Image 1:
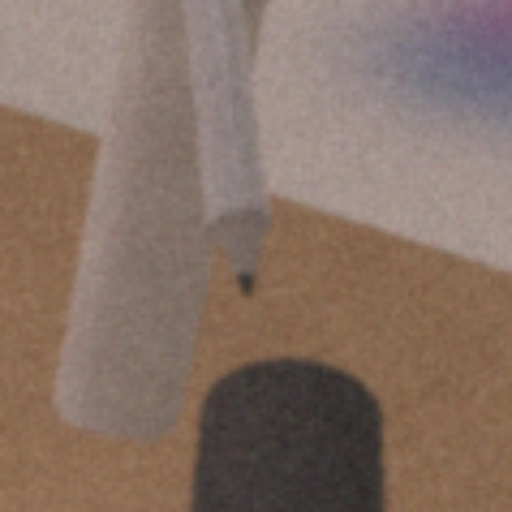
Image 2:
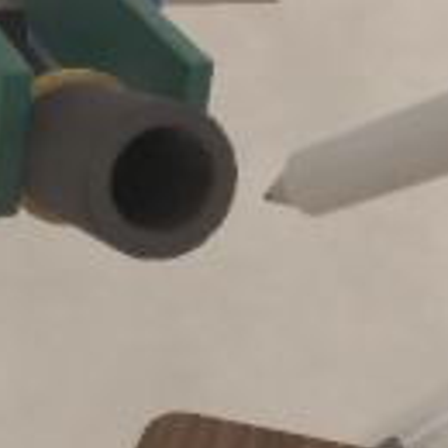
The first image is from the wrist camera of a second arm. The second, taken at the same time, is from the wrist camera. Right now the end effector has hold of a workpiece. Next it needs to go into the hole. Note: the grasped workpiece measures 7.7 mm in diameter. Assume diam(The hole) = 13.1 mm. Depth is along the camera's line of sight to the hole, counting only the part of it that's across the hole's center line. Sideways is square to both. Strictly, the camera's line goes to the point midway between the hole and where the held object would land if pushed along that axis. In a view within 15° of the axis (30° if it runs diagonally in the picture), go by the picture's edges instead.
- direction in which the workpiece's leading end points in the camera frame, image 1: [0.10, 0.86, -0.50]
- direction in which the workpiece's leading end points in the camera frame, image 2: [-0.62, 0.31, 0.72]

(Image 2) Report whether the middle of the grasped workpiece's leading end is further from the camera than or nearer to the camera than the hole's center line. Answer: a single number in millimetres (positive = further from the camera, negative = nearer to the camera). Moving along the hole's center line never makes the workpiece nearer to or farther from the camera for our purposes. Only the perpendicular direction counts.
+5.2

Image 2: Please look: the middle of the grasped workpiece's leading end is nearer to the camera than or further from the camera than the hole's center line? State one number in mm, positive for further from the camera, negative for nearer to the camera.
+5.2
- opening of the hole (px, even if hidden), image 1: (291, 417)
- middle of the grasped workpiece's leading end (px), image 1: (248, 295)
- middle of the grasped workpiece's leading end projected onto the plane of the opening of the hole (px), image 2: (207, 176)

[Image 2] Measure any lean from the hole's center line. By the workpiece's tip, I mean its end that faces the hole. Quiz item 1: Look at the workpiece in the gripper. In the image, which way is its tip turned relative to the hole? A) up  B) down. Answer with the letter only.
B

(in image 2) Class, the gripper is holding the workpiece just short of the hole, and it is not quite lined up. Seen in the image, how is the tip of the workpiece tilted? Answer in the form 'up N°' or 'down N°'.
down 20°
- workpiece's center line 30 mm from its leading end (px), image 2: (428, 139)

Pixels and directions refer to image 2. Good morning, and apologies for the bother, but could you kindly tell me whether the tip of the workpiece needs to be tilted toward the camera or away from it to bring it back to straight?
Away
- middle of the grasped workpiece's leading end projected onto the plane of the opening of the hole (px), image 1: (238, 414)
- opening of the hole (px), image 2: (163, 180)
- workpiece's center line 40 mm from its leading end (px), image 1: (215, 29)
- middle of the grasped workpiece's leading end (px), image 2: (266, 197)
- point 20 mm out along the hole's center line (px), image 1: (296, 287)

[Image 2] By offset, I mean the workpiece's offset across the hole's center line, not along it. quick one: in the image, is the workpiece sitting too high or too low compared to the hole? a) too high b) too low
a
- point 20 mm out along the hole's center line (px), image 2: (225, 204)
